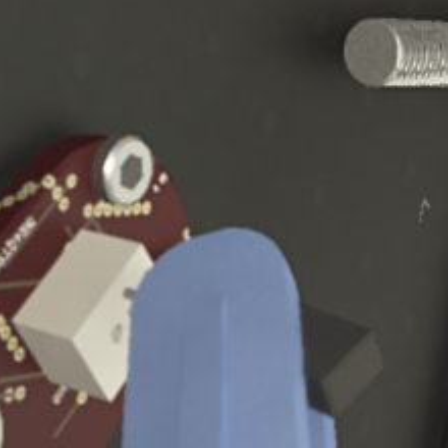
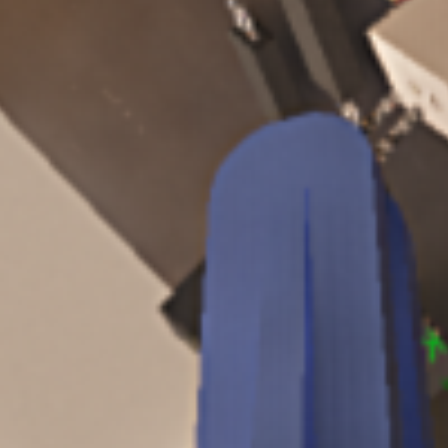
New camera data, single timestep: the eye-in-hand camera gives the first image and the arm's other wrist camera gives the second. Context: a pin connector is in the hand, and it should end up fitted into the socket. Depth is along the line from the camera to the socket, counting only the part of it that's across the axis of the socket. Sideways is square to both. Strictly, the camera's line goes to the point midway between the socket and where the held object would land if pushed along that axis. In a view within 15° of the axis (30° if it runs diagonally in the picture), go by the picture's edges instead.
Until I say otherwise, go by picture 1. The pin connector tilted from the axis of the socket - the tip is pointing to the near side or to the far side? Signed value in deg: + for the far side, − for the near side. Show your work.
If it were straight, the pin connector would be seen about 51° from end-on
It's seen about 44° from end-on
Its back end leans 51 - 44 = 7° to the near side, so its tip points to the far side
=> 7

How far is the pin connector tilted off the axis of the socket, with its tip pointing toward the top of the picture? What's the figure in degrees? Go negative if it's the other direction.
5

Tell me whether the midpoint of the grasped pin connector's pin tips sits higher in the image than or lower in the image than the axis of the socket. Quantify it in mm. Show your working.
Tip at (137, 283), socket at (126, 322)
Gap along the axis ≈ 0.4 mm
Pushed straight in, it lands at (133, 282)
Its miss has a component of 40.1 px toward the top of the picture
Scale that way ≈ 11.97 px/mm
Offset = 40.1 / 11.97 = 3.4 mm
=> higher, 3.4 mm

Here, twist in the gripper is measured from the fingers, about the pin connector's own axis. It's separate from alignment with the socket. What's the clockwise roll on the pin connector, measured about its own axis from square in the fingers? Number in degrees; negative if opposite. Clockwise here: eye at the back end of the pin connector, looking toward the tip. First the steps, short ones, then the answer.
Across its tip, its midline runs from (123, 295) to (151, 271)
Square in the fingers, that would run from (124, 298) to (150, 269)
So it's rolled about 8° clockwise
=> 8

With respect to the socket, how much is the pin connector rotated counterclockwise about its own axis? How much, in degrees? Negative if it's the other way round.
-10

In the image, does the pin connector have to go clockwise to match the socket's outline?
No.
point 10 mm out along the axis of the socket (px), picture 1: (215, 348)
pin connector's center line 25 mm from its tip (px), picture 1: (351, 373)
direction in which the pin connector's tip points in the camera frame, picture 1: [-0.67, -0.06, 0.74]
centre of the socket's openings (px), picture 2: (423, 94)
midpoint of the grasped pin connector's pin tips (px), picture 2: (408, 101)
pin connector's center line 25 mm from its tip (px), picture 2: (194, 338)
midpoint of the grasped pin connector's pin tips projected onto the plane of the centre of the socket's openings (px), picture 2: (412, 98)

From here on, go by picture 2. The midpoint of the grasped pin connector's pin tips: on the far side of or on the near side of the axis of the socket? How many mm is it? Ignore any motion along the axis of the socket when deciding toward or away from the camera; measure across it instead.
far side, 3.4 mm
